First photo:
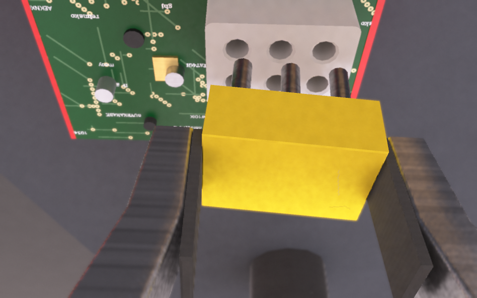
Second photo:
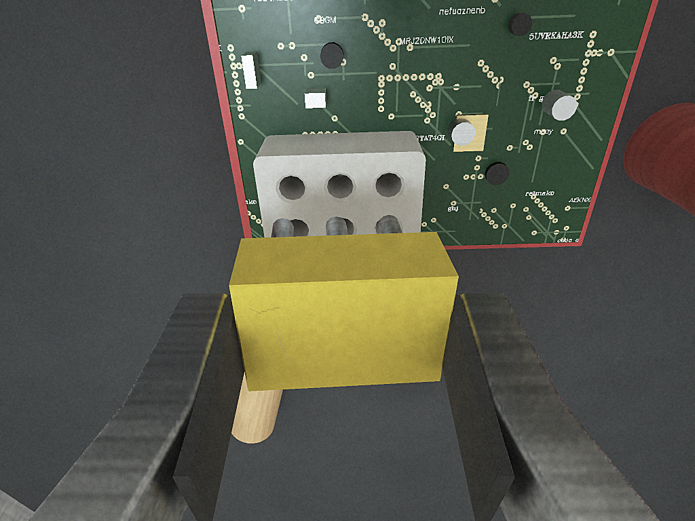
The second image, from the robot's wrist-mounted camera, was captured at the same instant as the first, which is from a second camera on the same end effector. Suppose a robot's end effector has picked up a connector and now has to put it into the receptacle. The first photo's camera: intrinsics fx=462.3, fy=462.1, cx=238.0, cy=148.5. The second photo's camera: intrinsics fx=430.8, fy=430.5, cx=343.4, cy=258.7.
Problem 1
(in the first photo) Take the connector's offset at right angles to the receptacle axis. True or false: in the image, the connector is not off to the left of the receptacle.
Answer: True
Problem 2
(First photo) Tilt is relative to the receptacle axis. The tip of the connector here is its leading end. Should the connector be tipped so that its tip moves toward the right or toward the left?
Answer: Its tip should move toward the left.
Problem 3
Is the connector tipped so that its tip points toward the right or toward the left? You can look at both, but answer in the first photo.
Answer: Its tip points toward the right.
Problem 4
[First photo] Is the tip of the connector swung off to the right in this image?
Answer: Yes.
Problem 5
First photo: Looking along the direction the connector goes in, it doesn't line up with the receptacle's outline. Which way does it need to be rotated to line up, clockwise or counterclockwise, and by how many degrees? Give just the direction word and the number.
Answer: counterclockwise 2
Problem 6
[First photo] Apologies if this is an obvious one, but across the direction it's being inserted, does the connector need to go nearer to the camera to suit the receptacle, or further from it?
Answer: further
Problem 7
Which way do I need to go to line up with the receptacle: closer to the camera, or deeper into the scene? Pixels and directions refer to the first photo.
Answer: Deeper into the scene.
